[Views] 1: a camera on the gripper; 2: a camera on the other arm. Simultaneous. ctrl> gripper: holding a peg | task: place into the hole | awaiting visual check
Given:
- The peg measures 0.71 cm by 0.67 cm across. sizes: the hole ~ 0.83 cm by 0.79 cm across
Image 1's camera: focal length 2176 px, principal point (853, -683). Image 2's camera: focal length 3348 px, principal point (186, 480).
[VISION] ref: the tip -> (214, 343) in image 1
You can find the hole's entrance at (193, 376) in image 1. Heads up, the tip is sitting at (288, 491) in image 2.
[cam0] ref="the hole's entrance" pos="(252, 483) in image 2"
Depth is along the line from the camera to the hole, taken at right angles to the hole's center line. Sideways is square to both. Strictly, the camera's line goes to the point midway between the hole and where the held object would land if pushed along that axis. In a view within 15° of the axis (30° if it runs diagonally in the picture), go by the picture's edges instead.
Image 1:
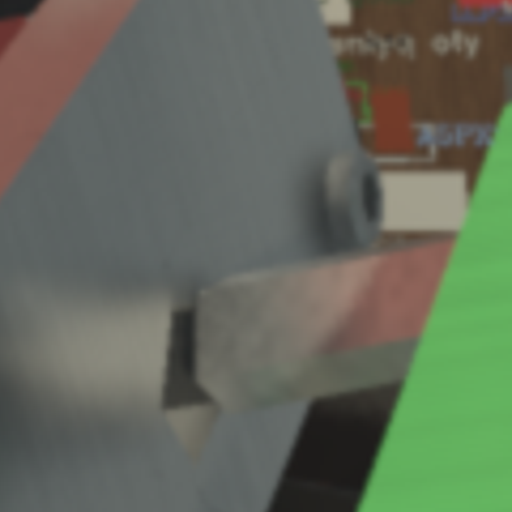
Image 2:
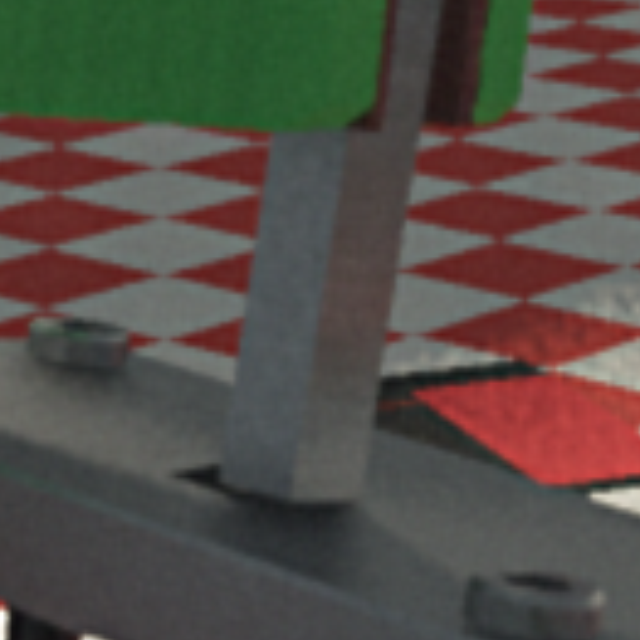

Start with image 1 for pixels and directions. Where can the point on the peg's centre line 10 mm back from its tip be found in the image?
(388, 308)

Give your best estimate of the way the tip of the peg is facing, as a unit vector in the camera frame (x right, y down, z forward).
[-0.97, 0.22, 0.06]

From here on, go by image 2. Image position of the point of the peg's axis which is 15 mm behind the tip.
(335, 195)

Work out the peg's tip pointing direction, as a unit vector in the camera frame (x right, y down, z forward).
[-0.15, 0.97, 0.19]

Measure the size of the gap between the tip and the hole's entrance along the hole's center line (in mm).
0.2 mm

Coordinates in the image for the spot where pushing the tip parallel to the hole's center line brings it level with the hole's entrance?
(287, 496)

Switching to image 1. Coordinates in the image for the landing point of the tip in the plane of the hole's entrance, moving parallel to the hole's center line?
(210, 344)

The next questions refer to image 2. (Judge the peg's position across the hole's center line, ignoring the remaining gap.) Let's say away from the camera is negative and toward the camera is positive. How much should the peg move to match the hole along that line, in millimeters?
-2.1 mm

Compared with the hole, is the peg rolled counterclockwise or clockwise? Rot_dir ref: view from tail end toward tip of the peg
counterclockwise

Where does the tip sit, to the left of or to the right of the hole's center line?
right

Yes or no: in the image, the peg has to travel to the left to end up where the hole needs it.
Yes
